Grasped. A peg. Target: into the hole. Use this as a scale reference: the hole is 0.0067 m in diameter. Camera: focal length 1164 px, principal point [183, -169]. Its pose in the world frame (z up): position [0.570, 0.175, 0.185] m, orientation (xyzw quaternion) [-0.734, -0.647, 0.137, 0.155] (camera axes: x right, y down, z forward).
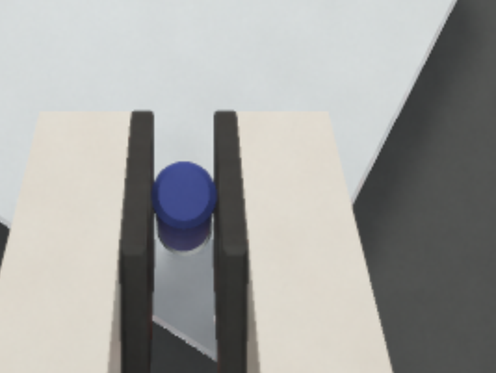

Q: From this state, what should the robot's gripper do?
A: It's lined up and straight, so guide it straight in.
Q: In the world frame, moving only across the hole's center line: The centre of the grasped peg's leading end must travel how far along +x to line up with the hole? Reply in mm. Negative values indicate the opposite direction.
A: -0.2
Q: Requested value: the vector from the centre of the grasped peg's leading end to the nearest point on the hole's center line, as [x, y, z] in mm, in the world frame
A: [-0.2, 0.1, 0.0]
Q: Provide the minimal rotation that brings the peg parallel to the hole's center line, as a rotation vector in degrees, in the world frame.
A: [0, 0, 0]
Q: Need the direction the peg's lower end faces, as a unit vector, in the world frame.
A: [0.00, 0.00, -1.00]
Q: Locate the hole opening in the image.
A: [184, 225]
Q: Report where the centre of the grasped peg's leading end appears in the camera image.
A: [183, 223]
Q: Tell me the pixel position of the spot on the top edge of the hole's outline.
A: [184, 196]
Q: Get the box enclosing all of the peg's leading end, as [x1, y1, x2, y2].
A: [163, 202, 204, 245]
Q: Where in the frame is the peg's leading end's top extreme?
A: [183, 202]
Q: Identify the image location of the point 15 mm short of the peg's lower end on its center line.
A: [183, 209]
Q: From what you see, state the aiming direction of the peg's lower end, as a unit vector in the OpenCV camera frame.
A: [0.00, 0.41, 0.91]
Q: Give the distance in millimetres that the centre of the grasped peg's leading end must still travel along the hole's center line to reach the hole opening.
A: Hard to tell when looking along the axis: probably 0 to 14 mm. A look from the side would settle it.
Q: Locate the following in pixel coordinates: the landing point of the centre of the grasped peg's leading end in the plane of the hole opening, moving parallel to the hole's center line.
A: [183, 227]
